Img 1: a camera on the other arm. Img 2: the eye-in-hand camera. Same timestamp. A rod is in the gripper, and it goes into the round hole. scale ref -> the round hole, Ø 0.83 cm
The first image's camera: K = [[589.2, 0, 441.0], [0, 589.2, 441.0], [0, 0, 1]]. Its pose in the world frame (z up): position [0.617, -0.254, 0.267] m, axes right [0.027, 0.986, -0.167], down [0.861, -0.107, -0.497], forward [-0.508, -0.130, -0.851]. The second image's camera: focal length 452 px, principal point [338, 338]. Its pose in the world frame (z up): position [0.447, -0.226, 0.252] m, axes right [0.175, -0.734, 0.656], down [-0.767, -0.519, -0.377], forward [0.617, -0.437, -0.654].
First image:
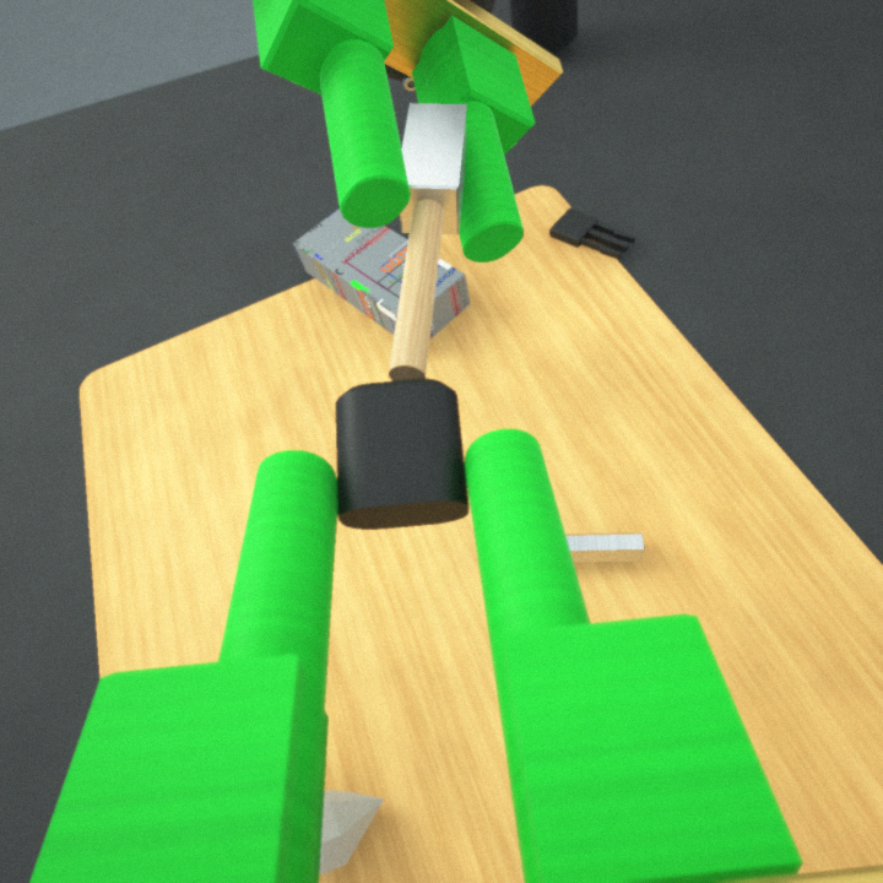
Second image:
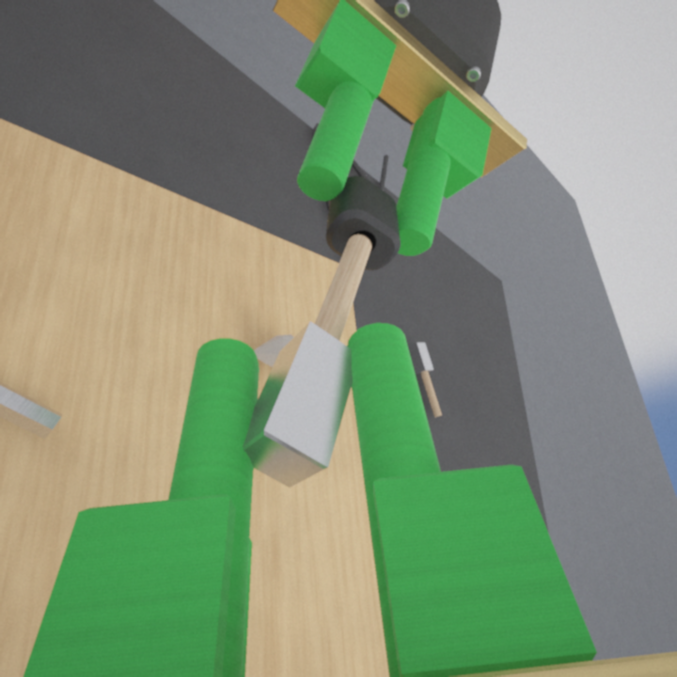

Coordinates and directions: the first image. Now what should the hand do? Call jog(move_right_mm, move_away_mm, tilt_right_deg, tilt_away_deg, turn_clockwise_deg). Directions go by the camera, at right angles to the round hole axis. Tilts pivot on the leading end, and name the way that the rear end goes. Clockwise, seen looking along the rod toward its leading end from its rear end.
jog(-1.5, 0.6, -10, -6, 0)
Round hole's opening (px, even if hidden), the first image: [400, 395]
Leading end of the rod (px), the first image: [407, 376]
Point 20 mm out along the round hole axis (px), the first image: [394, 304]
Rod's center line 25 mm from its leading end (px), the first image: [420, 275]
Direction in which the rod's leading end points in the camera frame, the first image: [-0.08, 0.88, -0.46]
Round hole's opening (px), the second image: [362, 242]
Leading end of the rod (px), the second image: [359, 245]
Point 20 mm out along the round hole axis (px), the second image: [362, 283]
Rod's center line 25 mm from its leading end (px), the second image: [339, 299]
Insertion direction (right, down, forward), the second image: [0.03, -0.70, 0.71]
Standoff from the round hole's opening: 3.6 mm
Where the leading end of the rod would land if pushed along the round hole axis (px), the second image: [359, 238]
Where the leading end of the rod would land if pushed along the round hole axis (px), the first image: [408, 393]

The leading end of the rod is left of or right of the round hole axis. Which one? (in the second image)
Left

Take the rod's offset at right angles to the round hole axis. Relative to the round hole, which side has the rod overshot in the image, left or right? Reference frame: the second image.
Left
